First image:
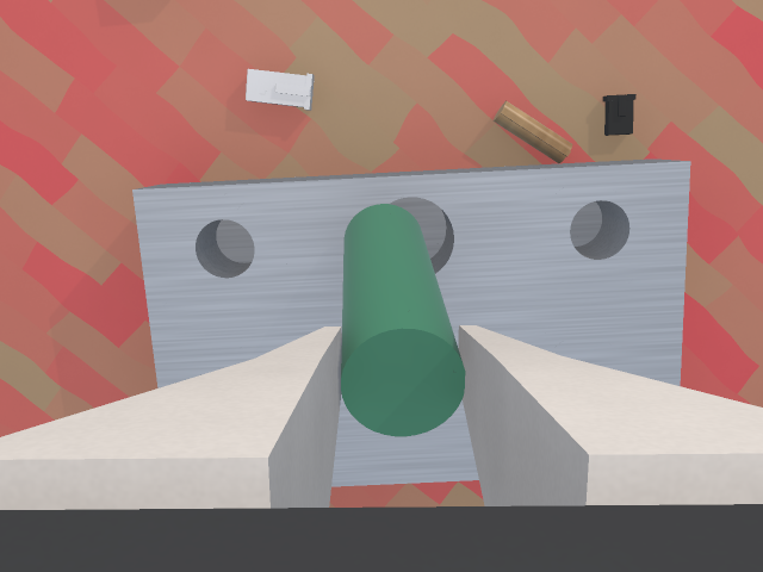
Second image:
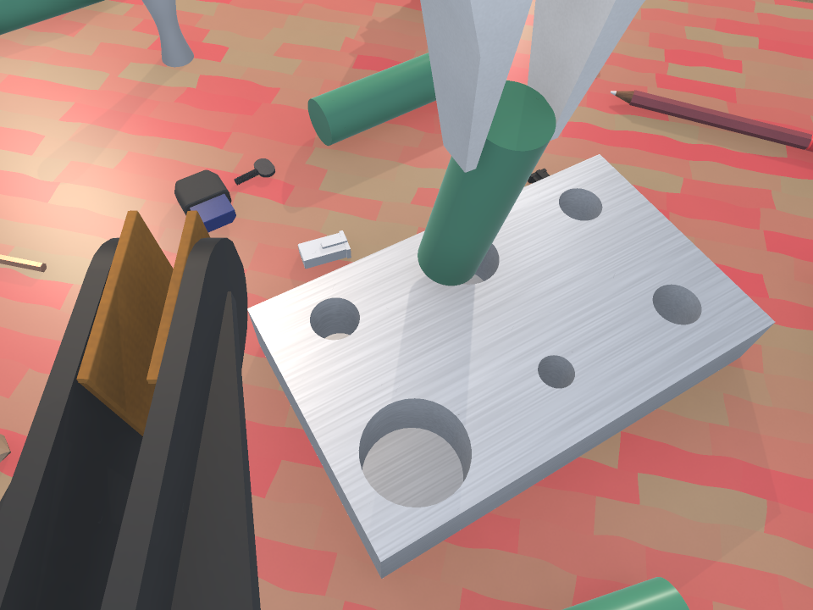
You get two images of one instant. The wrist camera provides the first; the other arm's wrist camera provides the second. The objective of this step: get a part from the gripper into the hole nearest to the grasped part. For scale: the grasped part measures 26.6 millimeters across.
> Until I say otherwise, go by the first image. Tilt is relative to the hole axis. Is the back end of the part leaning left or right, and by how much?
Right, 3°
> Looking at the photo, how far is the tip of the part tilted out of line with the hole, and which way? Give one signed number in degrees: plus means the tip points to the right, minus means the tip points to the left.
-3°
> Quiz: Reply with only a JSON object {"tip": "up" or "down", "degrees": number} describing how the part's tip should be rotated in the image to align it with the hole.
{"tip": "down", "degrees": 11}
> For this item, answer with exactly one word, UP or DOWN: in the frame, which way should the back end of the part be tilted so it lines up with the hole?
UP
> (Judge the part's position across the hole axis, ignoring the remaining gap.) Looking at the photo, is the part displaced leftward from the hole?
Yes
